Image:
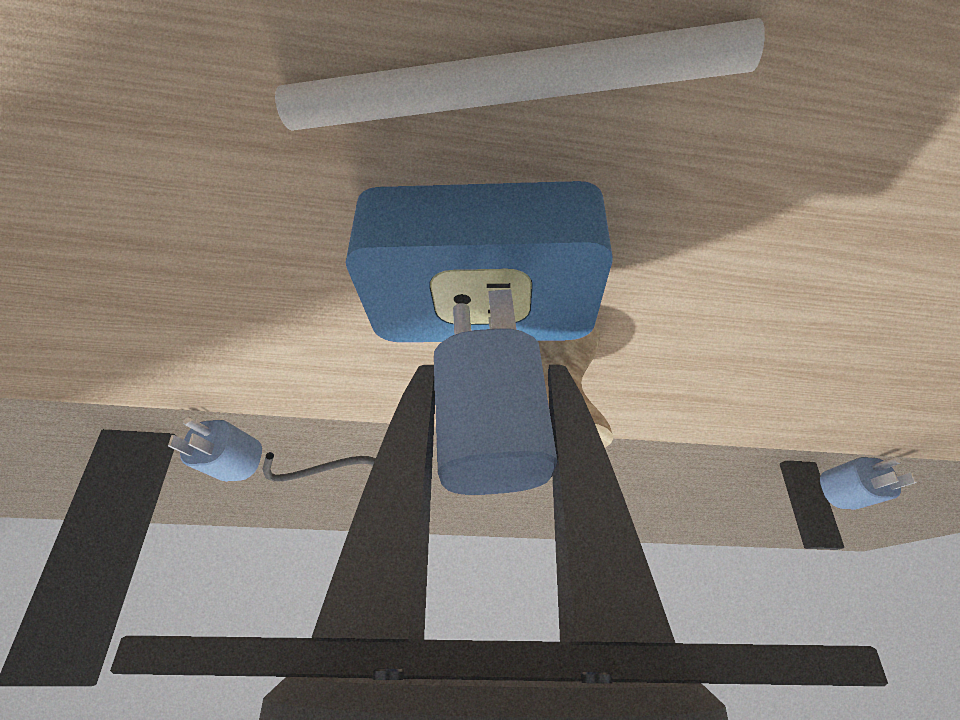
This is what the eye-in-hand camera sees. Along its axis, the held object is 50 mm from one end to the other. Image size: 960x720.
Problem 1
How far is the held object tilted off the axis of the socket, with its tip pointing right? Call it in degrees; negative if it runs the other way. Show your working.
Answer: Tip at (481, 305)
50 mm back along its center line: (497, 476)
If it were straight, that would be at (479, 477)
The difference has a component of 18.5 px right
At about 4.21 px/mm, that's 18.5 / 4.21 = 4.4 mm
Its back end leans asin(4.4 / 50) = 5° that way, so its tip points left
=> -5
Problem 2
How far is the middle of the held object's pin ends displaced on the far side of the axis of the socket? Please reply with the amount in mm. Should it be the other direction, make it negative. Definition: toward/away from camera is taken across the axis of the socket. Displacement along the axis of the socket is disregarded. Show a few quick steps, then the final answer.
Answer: Tip at (481, 305), socket at (481, 299)
Gap along the axis ≈ 5.8 mm
Pushed straight in, it lands at (481, 289)
Its miss has a component of 9.8 px closer to the camera
Scale that way ≈ 2.05 px/mm
Offset = 9.8 / 2.05 = 4.8 mm
=> -4.8
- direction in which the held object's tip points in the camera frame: [-0.08, -0.87, 0.49]
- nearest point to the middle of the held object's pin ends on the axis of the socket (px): (481, 315)
